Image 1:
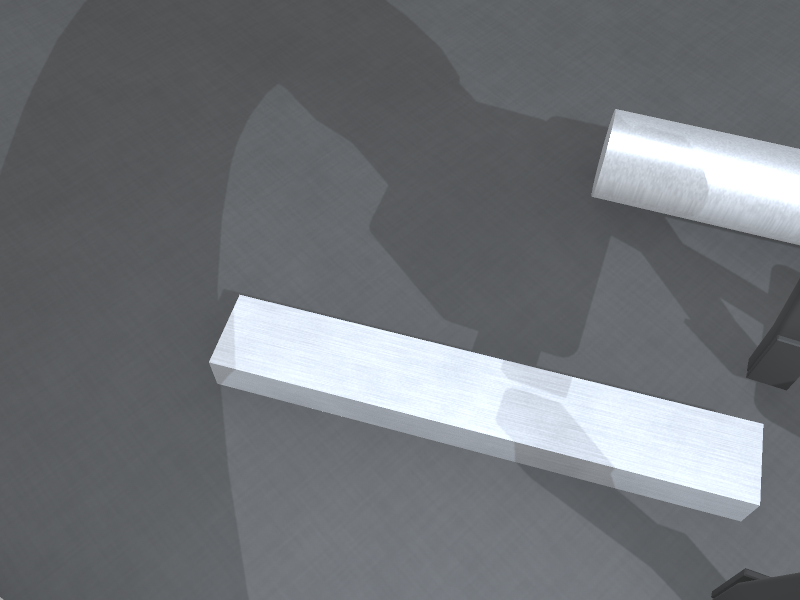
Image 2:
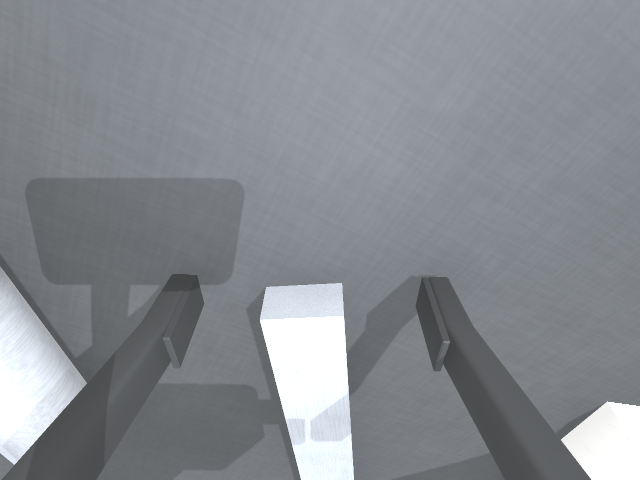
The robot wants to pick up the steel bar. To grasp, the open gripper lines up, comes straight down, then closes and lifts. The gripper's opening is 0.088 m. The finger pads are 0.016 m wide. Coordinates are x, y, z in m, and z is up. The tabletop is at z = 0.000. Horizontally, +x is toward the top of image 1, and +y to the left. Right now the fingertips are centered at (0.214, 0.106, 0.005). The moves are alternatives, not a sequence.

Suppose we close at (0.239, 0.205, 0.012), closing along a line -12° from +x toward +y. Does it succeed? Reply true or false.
true

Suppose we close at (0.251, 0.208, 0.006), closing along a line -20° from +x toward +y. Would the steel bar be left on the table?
No
